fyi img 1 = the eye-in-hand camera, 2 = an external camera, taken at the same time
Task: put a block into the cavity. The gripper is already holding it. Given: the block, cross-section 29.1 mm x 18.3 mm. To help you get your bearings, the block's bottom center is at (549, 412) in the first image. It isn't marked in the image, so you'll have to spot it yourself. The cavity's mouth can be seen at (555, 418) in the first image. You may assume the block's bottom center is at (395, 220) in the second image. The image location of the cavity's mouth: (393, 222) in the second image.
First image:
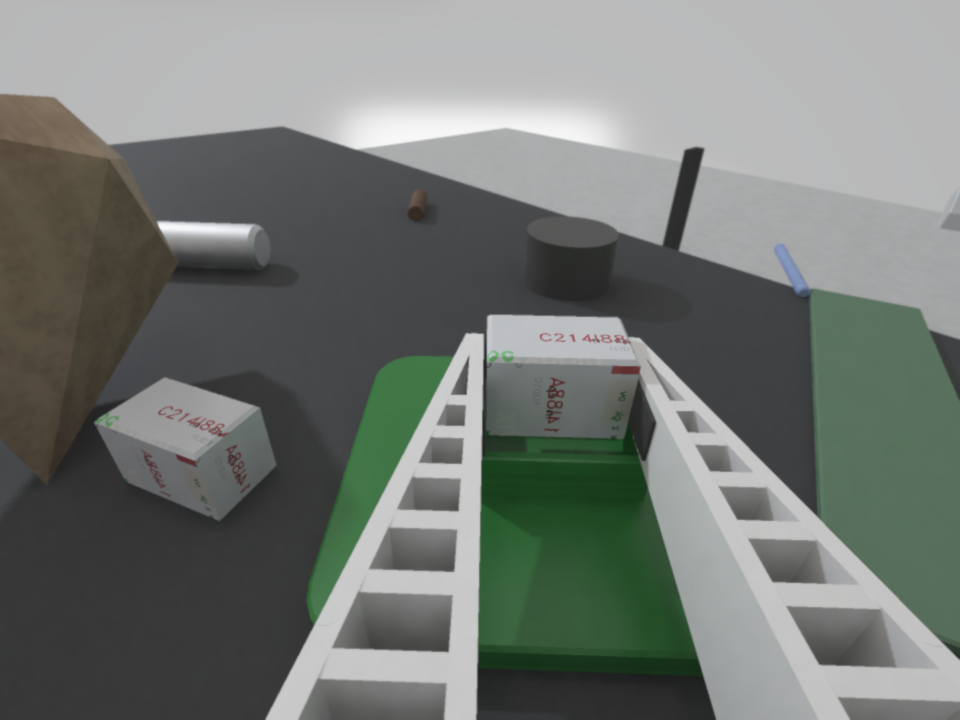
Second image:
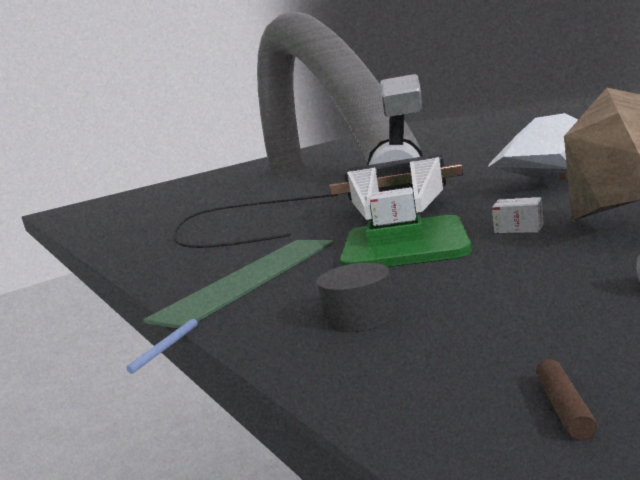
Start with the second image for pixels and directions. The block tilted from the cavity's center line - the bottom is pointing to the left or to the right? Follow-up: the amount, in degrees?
0°

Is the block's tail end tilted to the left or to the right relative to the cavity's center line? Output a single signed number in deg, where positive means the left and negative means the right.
0

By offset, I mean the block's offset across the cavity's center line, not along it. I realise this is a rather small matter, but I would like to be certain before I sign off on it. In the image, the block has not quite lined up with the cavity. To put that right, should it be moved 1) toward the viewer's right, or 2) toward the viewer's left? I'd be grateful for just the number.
2

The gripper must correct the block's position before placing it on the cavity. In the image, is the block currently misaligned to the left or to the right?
To the right

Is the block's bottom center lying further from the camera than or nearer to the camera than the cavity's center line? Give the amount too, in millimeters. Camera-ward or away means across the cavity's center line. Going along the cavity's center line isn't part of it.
0.5 mm nearer

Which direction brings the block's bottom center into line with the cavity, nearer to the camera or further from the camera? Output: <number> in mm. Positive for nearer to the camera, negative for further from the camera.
-0.5

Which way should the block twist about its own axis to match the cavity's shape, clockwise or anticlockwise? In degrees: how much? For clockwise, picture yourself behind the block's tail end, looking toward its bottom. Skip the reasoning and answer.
0°
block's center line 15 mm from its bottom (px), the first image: (556, 356)
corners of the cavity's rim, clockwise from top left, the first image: (482, 386), (619, 389), (642, 455), (480, 451)
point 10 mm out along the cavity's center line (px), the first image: (560, 382)
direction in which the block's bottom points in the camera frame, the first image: [-0.01, 0.83, 0.56]
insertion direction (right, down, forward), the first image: [-0.01, 0.83, 0.56]
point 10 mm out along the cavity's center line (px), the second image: (391, 208)
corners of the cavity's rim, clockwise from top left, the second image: (370, 221), (417, 215), (417, 223), (369, 229)
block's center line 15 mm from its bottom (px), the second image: (392, 199)
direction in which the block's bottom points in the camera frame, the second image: [0.18, 0.95, 0.26]
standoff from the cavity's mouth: 1.2 mm
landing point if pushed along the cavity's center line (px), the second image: (395, 222)
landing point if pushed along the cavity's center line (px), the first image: (549, 416)
